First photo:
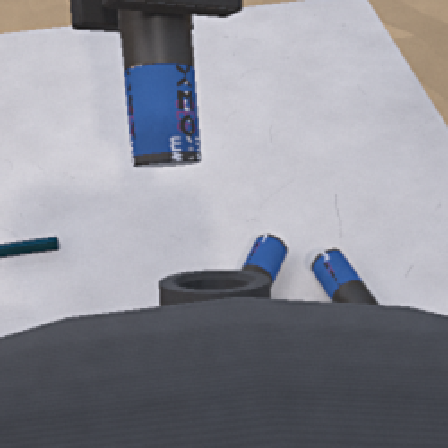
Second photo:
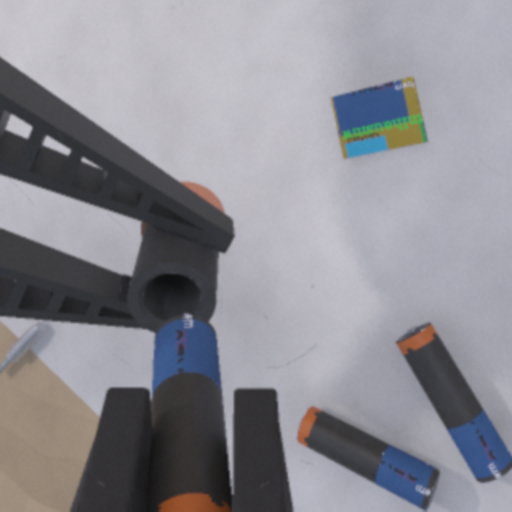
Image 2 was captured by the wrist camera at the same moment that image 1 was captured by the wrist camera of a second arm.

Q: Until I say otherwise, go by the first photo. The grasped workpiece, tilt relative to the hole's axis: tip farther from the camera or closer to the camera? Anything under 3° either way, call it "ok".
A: Closer

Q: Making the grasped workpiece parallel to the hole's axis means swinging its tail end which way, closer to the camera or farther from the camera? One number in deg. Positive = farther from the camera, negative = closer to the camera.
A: -4.9

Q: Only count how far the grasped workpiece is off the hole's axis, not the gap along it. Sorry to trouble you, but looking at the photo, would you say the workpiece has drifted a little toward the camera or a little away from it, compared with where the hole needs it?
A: away

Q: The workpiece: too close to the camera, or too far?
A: Too far

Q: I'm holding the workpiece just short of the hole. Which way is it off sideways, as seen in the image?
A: Left.

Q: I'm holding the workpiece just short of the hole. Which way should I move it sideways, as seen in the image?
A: Right.
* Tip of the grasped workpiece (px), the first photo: (167, 164)
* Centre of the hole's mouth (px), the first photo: (214, 280)
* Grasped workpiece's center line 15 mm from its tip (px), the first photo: (160, 89)
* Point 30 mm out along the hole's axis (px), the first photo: (210, 134)
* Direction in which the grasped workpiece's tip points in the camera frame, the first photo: [0.07, 0.98, 0.16]
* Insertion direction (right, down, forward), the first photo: [0.02, 0.97, 0.25]
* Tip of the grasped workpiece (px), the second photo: (185, 339)
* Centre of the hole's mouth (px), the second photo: (171, 300)
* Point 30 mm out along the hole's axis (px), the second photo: (159, 383)
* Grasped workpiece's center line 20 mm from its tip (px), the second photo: (187, 406)
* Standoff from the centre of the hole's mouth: 24.2 mm
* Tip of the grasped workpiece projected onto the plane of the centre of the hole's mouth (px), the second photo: (192, 277)
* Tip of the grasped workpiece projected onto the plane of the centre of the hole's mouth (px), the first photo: (172, 279)

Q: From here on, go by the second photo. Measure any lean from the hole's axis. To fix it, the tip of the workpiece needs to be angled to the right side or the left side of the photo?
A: It needs to be angled to the right side.
